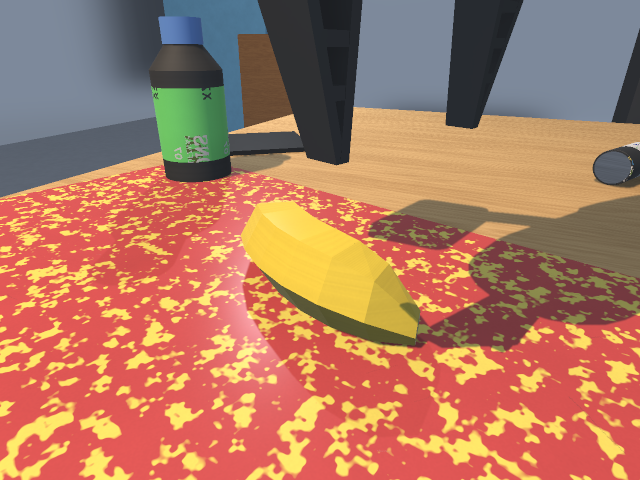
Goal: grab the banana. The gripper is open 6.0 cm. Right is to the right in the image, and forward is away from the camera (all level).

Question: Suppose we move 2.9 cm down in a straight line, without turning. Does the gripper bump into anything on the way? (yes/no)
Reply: no
